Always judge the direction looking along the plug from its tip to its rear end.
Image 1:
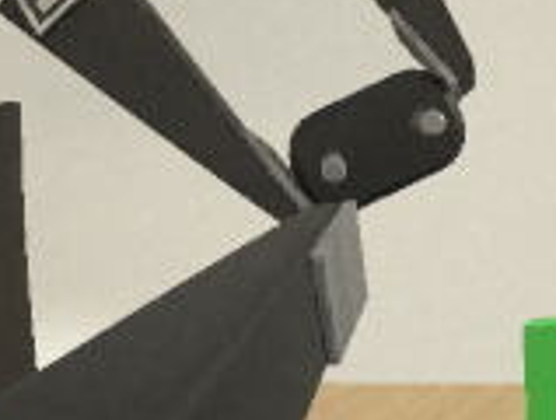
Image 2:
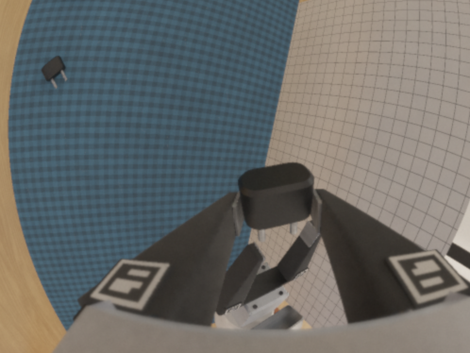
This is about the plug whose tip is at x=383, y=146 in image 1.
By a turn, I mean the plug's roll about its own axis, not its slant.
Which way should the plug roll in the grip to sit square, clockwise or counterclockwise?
counterclockwise
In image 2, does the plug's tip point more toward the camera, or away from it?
away
